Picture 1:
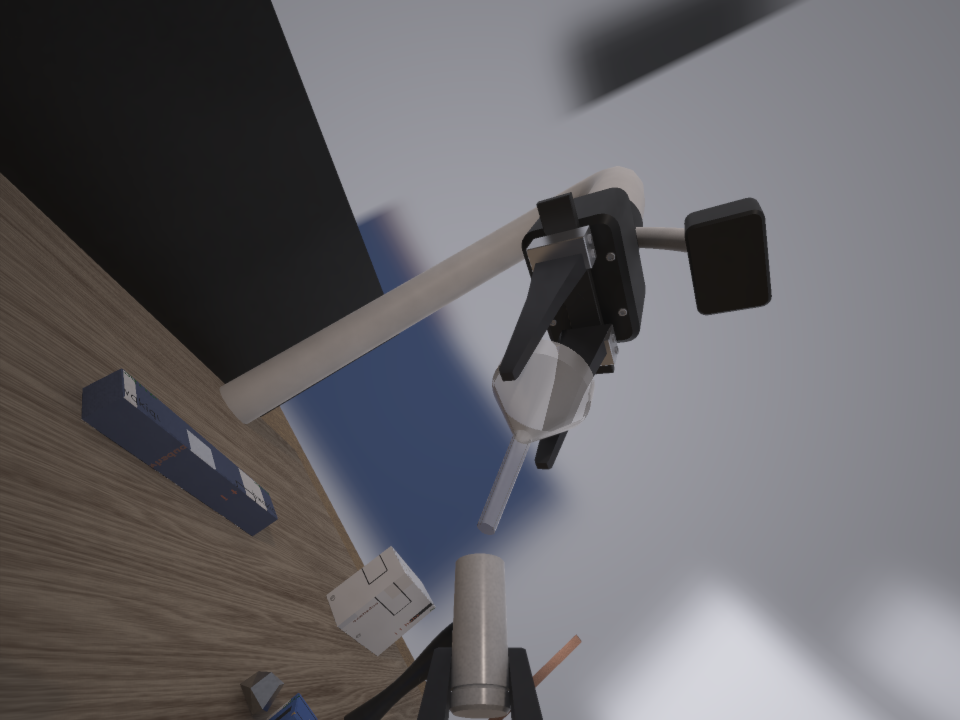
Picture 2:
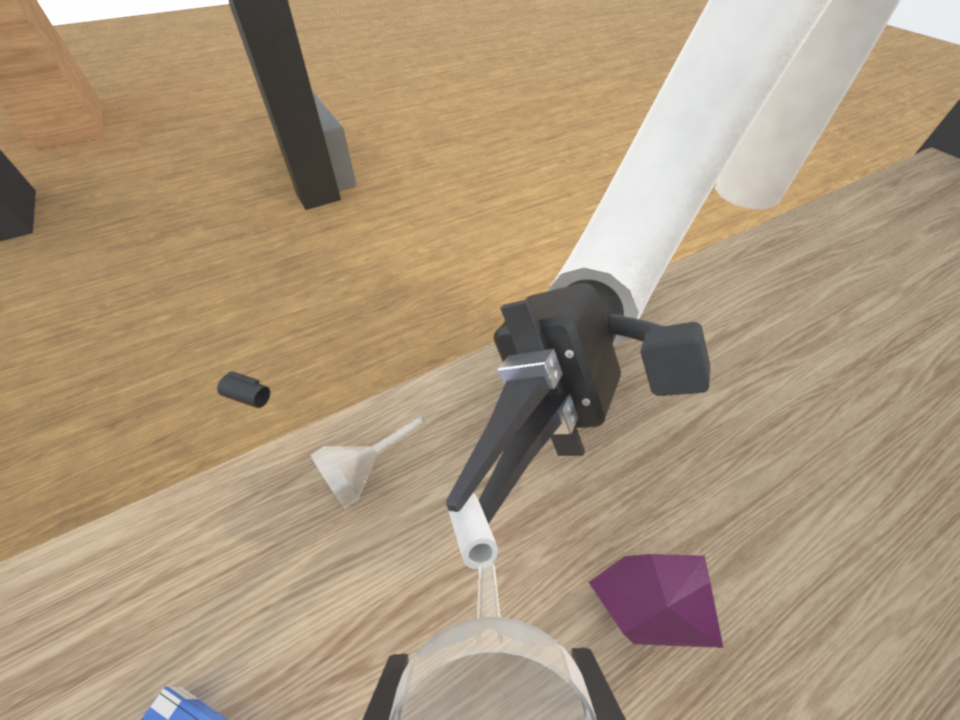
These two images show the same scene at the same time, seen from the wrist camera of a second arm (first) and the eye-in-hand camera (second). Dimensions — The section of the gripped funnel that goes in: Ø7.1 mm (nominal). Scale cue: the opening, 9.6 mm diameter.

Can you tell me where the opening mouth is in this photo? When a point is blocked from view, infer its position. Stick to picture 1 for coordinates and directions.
(480, 563)

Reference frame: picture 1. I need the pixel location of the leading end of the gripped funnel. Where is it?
(485, 528)

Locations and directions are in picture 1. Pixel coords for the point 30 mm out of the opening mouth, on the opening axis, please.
(480, 471)

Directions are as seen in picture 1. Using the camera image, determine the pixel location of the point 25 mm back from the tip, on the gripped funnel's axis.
(510, 466)

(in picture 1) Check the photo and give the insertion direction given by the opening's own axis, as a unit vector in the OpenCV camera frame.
[0.00, 0.68, -0.73]

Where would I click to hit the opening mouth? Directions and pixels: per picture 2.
(480, 553)

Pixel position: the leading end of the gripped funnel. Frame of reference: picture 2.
(487, 568)

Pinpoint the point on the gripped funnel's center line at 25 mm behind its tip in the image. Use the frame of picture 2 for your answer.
(488, 608)

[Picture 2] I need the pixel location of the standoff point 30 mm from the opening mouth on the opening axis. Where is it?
(503, 619)

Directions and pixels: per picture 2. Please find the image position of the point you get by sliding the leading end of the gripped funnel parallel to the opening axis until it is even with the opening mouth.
(480, 549)

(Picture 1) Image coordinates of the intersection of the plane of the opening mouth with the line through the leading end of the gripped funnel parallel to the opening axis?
(486, 562)

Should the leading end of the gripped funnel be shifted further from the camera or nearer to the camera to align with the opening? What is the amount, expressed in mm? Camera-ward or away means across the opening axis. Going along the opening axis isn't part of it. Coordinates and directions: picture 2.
1.8 mm further

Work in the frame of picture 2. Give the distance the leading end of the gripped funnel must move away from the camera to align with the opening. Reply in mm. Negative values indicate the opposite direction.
1.8

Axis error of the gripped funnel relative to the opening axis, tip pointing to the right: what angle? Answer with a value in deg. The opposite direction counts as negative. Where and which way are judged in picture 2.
8

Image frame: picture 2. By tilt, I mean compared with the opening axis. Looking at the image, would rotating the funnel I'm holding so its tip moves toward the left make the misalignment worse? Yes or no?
No

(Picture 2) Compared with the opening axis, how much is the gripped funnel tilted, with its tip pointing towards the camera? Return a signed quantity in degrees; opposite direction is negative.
-20

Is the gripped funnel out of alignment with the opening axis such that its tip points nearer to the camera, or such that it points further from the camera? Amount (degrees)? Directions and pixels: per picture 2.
20° further

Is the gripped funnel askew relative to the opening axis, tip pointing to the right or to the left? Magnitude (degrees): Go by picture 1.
21° left
